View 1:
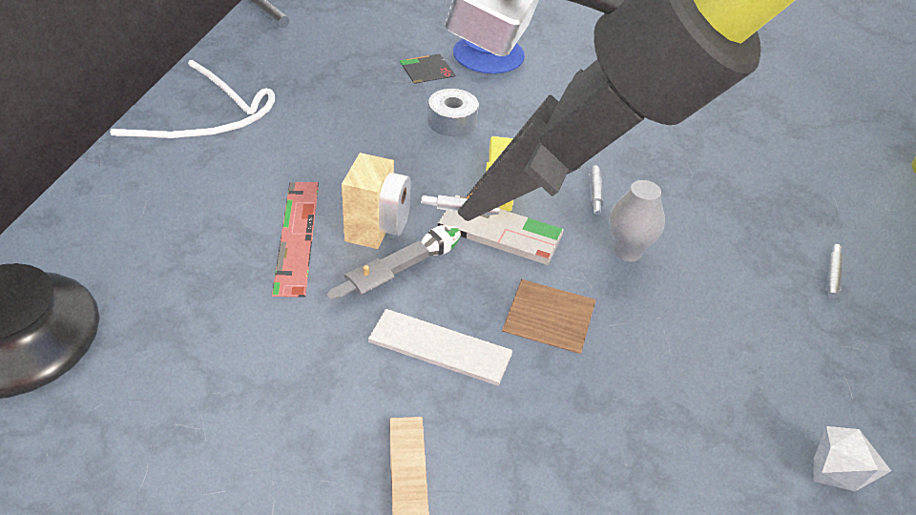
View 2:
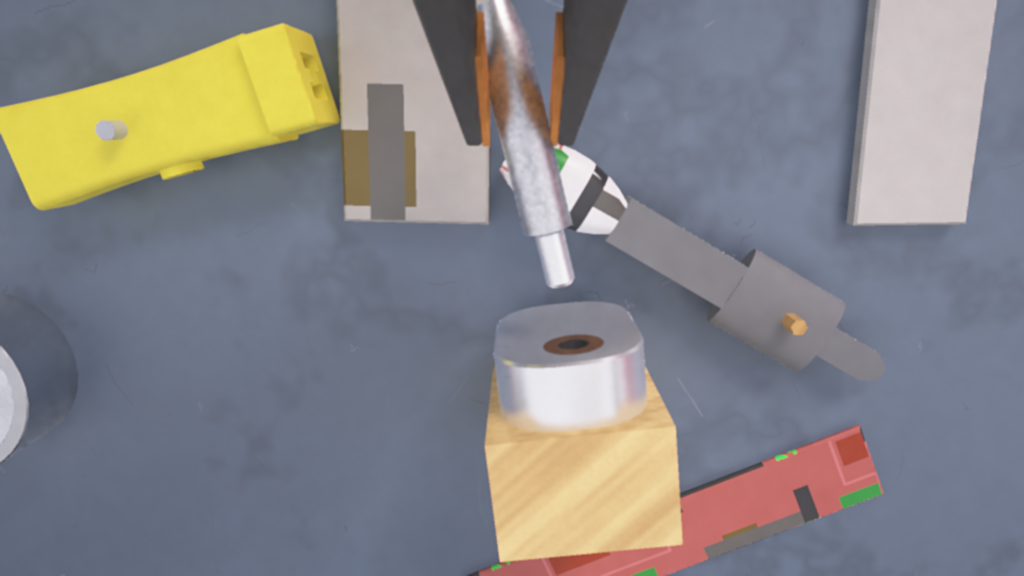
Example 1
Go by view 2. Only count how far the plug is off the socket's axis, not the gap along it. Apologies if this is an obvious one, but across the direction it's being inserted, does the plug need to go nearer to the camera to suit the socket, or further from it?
nearer

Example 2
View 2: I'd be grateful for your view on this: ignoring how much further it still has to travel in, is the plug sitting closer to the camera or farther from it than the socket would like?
farther

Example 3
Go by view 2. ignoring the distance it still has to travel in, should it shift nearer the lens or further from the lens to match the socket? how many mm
nearer the lens, 1 mm

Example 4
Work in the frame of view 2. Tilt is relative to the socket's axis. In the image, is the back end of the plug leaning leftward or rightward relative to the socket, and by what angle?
Leftward, 7.8°

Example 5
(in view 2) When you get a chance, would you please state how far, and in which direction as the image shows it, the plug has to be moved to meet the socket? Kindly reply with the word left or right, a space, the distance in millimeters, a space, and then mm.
right 1 mm

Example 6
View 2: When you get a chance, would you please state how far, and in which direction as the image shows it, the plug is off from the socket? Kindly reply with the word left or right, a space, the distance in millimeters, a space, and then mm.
left 1 mm
